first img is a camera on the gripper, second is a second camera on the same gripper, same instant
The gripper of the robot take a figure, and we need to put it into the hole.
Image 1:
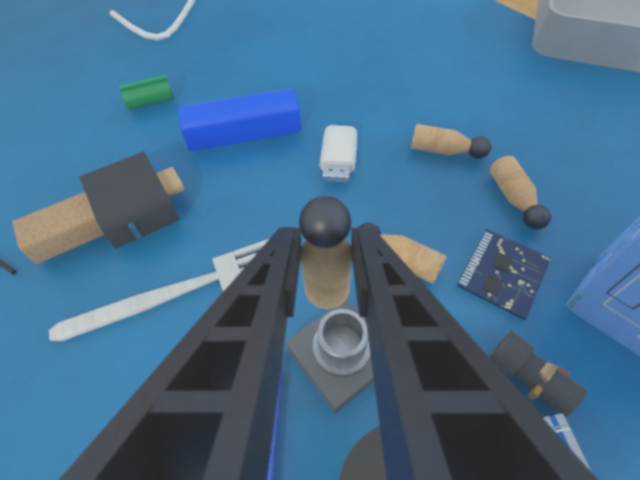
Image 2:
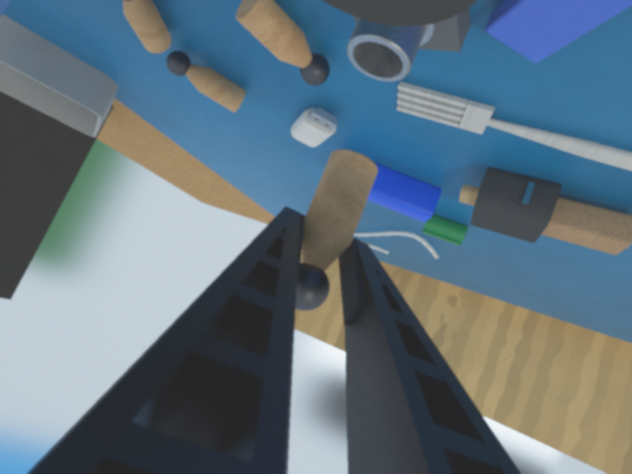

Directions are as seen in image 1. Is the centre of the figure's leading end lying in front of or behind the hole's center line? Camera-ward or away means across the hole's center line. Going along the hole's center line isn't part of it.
Behind
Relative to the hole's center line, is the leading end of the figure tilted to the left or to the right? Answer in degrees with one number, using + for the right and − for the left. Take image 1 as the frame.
0
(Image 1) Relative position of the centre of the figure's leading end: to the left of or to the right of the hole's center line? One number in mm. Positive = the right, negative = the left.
-5.7
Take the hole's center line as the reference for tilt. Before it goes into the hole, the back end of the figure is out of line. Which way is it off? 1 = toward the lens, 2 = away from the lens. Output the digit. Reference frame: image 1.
1
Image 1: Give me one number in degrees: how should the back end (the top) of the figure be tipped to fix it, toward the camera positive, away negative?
-3°
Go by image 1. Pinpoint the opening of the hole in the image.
(342, 331)
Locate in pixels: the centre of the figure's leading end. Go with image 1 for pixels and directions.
(327, 288)
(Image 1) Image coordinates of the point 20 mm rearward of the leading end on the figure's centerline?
(326, 257)
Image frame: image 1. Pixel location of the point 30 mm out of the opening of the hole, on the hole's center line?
(345, 293)
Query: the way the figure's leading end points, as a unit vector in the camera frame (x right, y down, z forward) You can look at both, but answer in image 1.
[0.03, 0.53, 0.85]
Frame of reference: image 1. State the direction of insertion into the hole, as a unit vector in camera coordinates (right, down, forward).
[0.02, 0.57, 0.82]
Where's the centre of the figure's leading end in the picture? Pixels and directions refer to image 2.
(354, 161)
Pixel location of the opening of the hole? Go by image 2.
(377, 60)
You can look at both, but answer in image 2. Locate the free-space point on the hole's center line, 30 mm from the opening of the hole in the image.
(337, 155)
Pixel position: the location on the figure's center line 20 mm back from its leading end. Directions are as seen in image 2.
(328, 227)
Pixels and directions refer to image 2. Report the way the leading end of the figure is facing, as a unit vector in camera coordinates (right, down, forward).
[0.36, -0.91, 0.20]
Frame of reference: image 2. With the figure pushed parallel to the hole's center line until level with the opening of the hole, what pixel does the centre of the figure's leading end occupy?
(391, 74)
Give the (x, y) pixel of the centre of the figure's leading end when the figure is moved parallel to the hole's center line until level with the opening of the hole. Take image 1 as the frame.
(327, 325)
